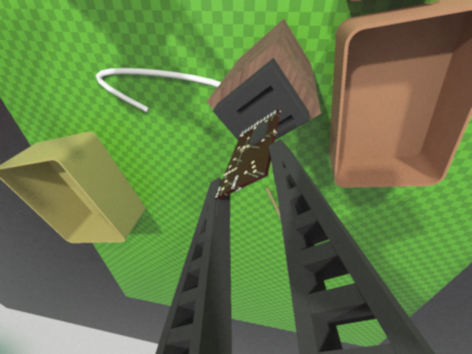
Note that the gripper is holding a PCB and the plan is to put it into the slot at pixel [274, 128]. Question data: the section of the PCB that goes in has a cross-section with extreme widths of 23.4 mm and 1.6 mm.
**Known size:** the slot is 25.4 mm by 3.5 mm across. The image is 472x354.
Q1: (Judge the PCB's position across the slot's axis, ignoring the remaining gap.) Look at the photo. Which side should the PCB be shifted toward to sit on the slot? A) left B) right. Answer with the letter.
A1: B

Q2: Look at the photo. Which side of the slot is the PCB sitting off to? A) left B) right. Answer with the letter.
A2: A

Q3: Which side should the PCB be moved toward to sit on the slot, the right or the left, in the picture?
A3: right

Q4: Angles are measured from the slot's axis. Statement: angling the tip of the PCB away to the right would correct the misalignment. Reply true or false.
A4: false

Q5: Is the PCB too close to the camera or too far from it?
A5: Too close

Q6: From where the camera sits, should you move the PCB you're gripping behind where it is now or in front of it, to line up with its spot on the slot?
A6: Behind

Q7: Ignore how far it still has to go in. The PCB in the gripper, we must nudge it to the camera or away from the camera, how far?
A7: Away from the camera, 14 mm.

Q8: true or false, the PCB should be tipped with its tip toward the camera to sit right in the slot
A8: false

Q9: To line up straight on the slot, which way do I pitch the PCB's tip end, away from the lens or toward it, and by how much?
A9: Away from the lens, 2°
